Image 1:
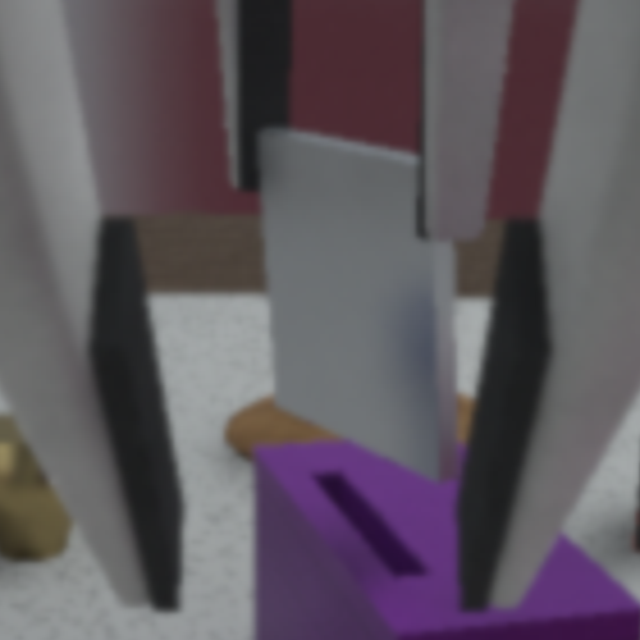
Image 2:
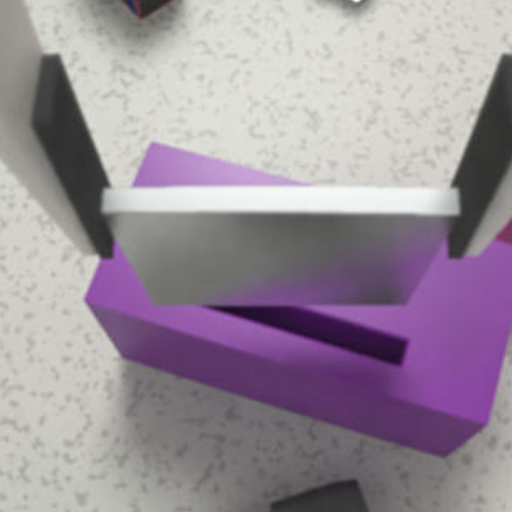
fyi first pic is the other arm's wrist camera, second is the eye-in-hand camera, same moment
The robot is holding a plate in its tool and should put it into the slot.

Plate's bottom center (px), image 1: [361, 439]
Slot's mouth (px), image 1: [365, 518]
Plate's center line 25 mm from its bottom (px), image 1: [354, 307]
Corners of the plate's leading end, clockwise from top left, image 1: [275, 406], [293, 401], [458, 478], [440, 484]
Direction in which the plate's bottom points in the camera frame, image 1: [0.05, 0.87, 0.50]
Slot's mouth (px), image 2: [288, 317]
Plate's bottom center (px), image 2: [280, 296]
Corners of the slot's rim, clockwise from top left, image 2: [179, 270], [408, 340], [401, 366], [169, 295]
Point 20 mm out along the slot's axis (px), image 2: [289, 286]
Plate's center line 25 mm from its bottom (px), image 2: [280, 259]
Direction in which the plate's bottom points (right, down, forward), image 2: [0.00, 0.25, 0.97]
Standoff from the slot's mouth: 14.7 mm
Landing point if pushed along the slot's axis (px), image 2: [280, 318]
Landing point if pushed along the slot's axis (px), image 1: [359, 516]

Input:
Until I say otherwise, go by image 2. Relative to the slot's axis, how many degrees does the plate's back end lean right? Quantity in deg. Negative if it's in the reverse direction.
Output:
0

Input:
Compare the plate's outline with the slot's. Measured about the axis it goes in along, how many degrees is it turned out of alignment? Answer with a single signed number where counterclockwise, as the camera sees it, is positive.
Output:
+18 degrees

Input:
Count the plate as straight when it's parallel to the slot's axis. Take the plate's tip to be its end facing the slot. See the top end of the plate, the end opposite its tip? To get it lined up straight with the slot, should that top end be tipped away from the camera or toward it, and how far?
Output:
Away from the camera, 5 degrees.

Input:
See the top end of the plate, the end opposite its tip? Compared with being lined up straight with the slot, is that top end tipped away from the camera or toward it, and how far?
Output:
Toward the camera, 5 degrees.

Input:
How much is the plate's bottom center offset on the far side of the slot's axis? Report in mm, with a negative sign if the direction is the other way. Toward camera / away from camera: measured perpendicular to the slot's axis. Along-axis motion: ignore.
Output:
-0.2

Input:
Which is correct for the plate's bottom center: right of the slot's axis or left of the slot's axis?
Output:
Left

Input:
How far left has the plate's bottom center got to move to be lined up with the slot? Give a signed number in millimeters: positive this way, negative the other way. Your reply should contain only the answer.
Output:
-1.8
